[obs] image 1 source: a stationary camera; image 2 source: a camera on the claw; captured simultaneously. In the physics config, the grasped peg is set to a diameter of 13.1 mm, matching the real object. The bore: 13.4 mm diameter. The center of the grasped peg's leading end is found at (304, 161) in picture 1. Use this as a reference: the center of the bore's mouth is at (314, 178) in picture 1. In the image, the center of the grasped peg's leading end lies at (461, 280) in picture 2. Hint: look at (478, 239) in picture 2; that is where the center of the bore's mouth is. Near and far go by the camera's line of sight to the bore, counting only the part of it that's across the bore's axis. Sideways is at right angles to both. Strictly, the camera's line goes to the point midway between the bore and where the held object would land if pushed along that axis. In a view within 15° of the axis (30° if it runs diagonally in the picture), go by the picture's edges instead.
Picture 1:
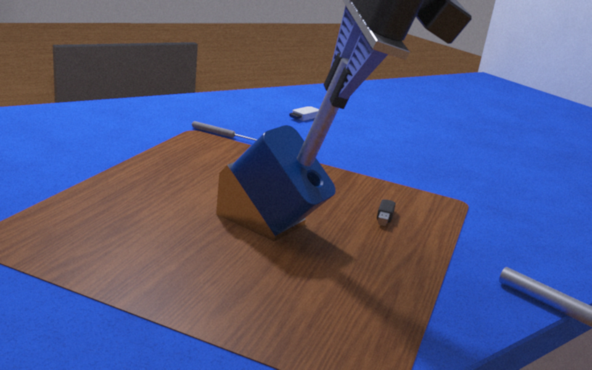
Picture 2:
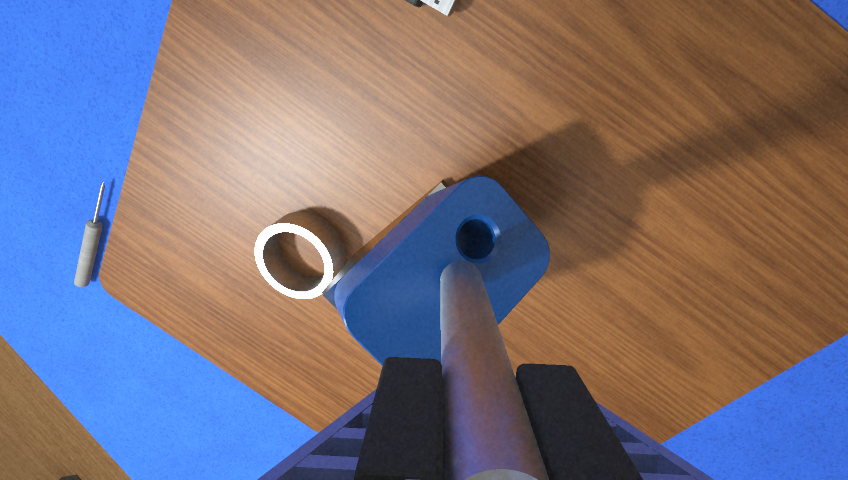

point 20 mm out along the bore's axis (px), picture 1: (331, 164)
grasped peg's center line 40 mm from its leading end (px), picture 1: (325, 117)
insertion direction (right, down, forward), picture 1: [-0.60, 0.51, 0.62]
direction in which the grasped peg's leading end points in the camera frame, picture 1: [-0.36, 0.79, 0.50]
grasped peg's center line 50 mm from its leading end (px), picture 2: (474, 361)
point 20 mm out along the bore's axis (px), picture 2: (506, 237)
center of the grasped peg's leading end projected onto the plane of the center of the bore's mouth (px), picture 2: (456, 279)
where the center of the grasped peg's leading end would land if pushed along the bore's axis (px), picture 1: (301, 164)

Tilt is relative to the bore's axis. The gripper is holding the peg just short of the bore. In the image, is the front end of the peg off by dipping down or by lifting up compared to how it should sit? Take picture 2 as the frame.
up

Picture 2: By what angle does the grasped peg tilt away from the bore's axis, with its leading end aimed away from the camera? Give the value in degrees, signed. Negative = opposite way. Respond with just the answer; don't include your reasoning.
+16.3

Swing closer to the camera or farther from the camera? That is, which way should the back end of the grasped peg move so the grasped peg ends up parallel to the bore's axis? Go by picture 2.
farther

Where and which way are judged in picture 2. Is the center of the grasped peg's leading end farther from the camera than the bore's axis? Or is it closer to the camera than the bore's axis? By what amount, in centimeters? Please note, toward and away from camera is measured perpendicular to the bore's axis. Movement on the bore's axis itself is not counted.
closer, 0.66 cm

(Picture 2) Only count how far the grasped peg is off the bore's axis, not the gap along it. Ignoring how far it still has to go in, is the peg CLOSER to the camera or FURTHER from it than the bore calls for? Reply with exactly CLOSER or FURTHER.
CLOSER

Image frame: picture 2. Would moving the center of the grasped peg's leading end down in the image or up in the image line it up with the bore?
up

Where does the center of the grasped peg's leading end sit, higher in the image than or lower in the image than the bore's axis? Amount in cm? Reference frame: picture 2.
lower, 1.37 cm
